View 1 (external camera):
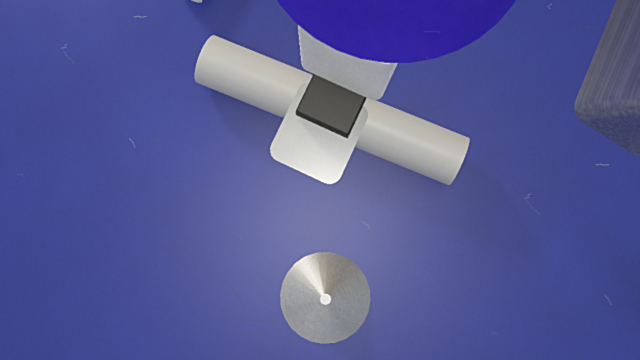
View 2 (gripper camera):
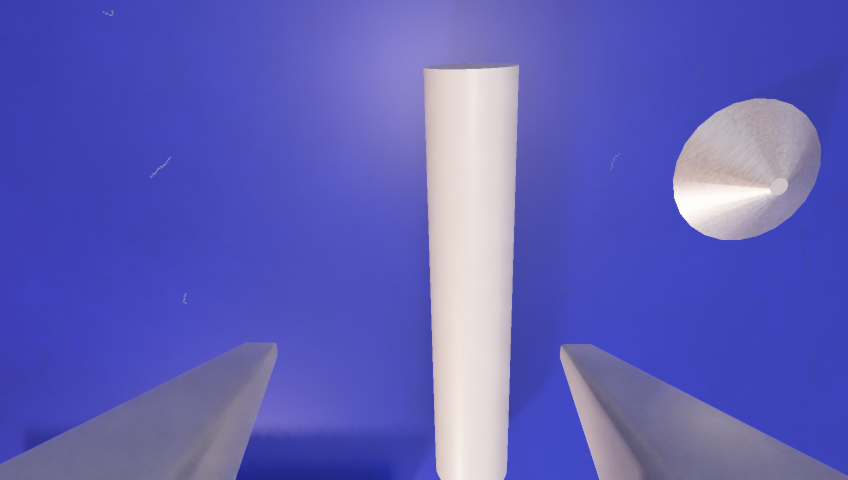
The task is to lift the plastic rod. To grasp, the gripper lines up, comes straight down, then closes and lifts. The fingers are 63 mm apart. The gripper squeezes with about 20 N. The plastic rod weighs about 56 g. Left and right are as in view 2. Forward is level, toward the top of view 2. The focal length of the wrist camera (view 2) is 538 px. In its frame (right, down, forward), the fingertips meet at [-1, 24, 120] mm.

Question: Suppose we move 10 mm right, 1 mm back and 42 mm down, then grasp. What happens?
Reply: It's held firmly, and lifts cleanly.

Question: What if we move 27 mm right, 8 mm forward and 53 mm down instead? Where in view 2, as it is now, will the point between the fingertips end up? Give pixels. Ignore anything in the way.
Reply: [507, 233]

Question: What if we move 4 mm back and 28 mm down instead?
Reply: [419, 307]

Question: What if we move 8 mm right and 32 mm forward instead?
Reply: [459, 212]

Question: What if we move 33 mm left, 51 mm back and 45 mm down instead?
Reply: [321, 406]

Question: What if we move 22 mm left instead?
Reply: [320, 350]

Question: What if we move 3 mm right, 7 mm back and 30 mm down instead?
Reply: [429, 309]

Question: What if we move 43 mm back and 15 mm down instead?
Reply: [419, 451]
